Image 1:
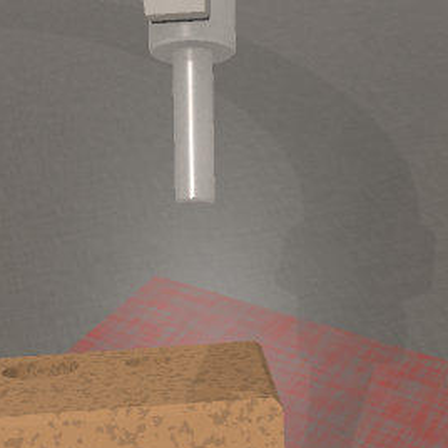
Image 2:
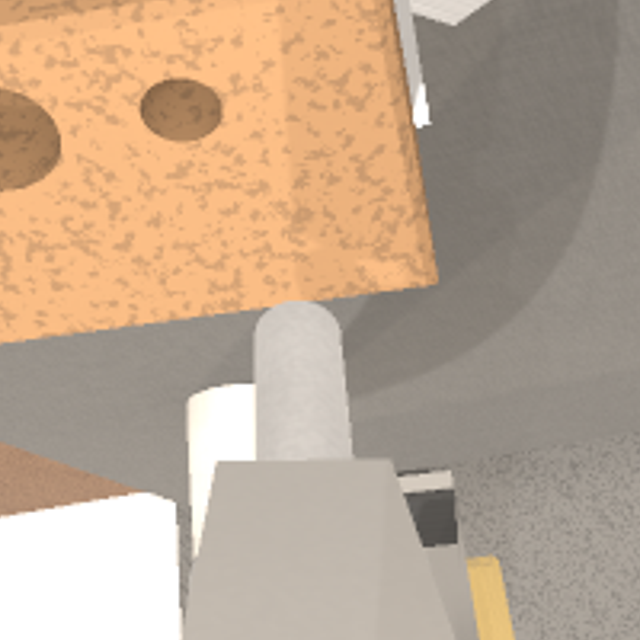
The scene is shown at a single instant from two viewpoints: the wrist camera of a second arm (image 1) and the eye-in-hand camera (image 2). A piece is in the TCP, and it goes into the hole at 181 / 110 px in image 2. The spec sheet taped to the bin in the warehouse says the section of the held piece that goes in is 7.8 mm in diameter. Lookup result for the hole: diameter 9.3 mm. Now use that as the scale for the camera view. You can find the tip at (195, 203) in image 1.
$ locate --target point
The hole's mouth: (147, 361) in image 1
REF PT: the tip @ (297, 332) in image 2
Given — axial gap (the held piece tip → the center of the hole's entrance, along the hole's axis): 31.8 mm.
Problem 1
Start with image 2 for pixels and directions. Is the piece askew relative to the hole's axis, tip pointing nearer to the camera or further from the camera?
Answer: further
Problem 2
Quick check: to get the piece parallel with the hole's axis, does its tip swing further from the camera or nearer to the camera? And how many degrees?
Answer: 14° nearer
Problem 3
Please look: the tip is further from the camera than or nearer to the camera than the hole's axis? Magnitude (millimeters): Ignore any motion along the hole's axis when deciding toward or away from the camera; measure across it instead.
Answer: 0.8 mm nearer
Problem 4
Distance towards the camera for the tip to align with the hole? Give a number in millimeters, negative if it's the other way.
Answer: -0.8
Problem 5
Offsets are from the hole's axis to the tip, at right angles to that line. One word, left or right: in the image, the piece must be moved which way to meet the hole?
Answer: left
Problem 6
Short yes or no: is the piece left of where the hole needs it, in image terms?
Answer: No
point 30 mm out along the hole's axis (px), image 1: (135, 216)
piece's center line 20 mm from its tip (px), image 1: (193, 101)
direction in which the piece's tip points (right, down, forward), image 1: [0.01, 1.00, 0.04]
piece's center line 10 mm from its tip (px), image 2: (301, 404)
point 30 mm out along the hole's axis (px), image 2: (163, 319)
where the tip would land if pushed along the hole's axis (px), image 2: (291, 108)
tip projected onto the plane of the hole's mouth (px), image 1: (206, 359)
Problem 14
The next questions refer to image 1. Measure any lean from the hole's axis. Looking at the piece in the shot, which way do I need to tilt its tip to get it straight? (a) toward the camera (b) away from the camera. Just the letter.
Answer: b
